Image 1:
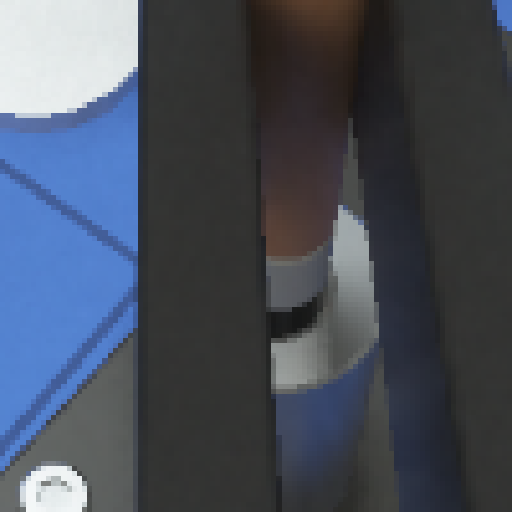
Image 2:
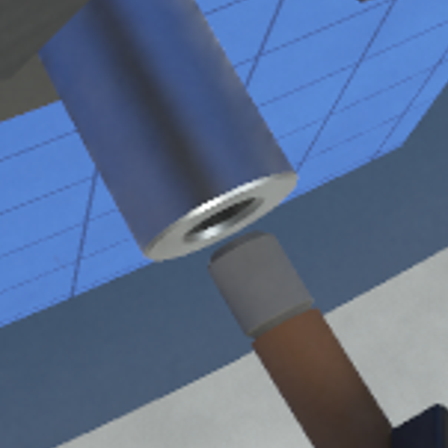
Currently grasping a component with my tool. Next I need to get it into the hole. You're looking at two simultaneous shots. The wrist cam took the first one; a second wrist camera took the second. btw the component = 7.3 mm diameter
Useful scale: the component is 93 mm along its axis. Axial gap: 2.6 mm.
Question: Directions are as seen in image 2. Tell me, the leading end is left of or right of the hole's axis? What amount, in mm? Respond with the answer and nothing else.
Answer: 0.1 mm left
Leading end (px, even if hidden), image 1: (277, 268)
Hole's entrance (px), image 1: (273, 284)
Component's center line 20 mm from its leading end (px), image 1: (291, 136)
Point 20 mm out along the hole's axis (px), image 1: (287, 156)
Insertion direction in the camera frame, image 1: [0.00, 0.59, 0.81]
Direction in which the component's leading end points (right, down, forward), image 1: [0.00, 0.59, 0.81]
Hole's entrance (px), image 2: (223, 220)
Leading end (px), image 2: (235, 244)
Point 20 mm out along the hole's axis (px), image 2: (330, 398)
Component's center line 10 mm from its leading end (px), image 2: (288, 332)
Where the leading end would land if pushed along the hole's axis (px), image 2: (222, 221)
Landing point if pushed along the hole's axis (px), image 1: (275, 284)
